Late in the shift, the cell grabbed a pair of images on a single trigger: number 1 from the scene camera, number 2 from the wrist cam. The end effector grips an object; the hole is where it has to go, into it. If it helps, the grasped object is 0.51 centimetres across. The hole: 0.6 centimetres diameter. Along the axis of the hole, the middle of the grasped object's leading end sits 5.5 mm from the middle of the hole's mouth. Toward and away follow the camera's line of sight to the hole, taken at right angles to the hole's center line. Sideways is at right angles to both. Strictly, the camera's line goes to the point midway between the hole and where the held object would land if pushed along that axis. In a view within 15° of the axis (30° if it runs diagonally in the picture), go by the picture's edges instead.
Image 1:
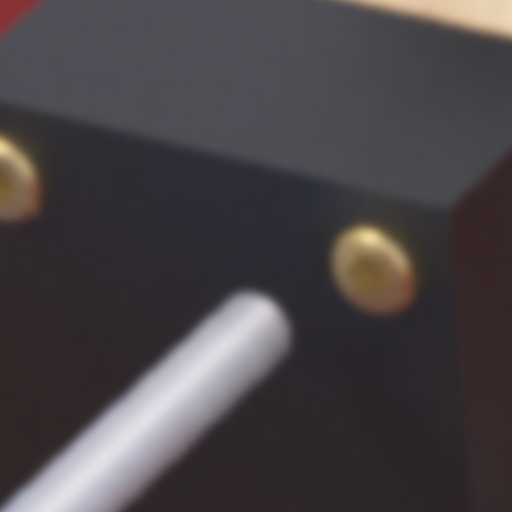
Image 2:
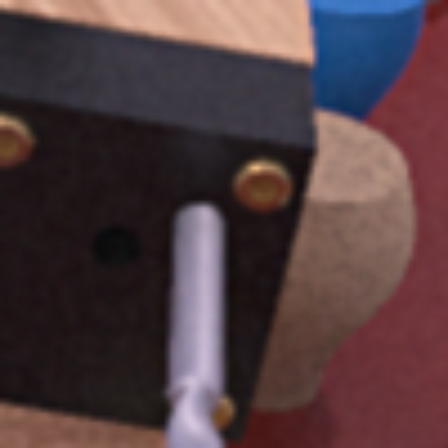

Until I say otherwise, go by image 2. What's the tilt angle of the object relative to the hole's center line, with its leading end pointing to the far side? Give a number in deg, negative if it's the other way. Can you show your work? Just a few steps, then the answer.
If it were straight, the object would be seen about 33° from end-on
It's seen about 33° from end-on
Its rear end leans 33 - 33 = 0°
Final answer: 0

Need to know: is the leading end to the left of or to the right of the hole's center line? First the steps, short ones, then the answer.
Leading end at (199, 222), hole at (116, 247)
Gap along the axis ≈ 5.5 mm
Pushed straight in, it lands at (199, 197)
Its miss has a component of 79.8 px right
Scale that way ≈ 8.52 px/mm
Offset = 79.8 / 8.52 = 9.4 mm
Final answer: Right

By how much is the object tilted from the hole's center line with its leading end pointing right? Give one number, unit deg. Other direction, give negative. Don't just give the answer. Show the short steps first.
Leading end at (199, 222)
30 mm back along its center line: (195, 384)
If it were straight, that would be at (194, 384)
The difference has a component of 1.1 px right
At about 10.27 px/mm, that's 1.1 / 10.27 = 0.1 mm
Its rear end leans asin(0.1 / 30) = 0° that way
Final answer: 0

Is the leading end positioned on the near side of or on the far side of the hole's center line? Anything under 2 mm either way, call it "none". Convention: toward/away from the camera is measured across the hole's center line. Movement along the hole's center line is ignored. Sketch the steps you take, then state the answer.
Image 2: leading end at (199, 222), hole at (116, 247)
Image 1: leading end at (260, 324), hole at (209, 369)
Let g be the gap along the axis, d the offset away from image 2's camera, and s the offset to the right in image 2
s ≈ 9.4 mm
In image 2 it looks -3.8 mm out along the axis: 0.55 g + 0.83 d - 0.04 s = -3.8
In image 1 it looks 0.1 mm across the axis (down is positive): 0.76 d + 0.65 s = 0.1
Solving: g = 5.7 mm, d = -7.9 mm
Final answer: Near side
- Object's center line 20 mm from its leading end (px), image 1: (102, 472)
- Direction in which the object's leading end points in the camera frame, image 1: [0.50, -0.40, 0.77]
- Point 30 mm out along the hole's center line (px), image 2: (99, 404)
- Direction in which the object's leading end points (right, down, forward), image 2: [0.01, -0.31, 0.95]
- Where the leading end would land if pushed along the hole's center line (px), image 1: (303, 285)
